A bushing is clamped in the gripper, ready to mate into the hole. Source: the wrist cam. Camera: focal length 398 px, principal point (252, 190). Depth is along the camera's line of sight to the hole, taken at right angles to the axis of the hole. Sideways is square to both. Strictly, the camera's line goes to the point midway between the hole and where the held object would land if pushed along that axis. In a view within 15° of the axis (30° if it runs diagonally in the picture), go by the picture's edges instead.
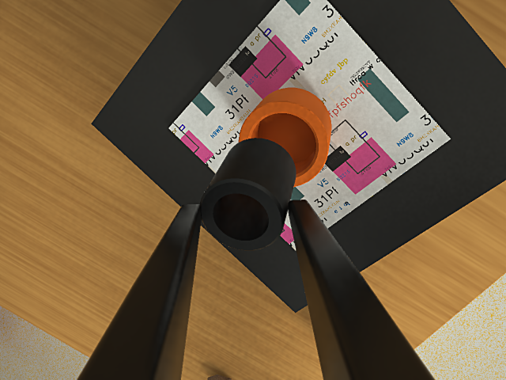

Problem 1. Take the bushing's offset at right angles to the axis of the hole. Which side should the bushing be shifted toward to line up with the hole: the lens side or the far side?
the lens side
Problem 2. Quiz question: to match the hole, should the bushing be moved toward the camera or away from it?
Toward it
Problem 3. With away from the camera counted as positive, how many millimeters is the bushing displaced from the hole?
3.4 mm
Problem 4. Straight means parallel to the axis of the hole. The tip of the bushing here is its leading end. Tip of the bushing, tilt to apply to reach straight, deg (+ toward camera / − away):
-6°
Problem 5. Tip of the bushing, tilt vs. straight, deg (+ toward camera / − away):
6°
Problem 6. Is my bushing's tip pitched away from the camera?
No.
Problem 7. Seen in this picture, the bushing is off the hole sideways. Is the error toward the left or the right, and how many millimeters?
Toward the left, 3.6 mm
